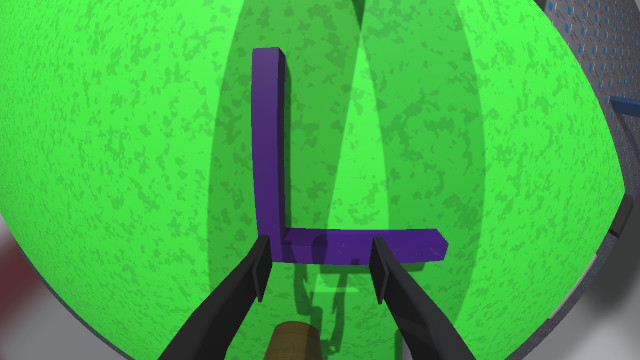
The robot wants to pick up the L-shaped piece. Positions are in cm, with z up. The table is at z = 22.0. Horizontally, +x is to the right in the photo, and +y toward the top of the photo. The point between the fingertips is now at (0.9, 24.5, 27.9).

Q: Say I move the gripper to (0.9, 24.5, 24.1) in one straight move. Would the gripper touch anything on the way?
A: Yes.

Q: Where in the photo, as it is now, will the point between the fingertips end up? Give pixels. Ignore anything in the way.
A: (321, 221)

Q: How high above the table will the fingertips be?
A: 2.1 cm
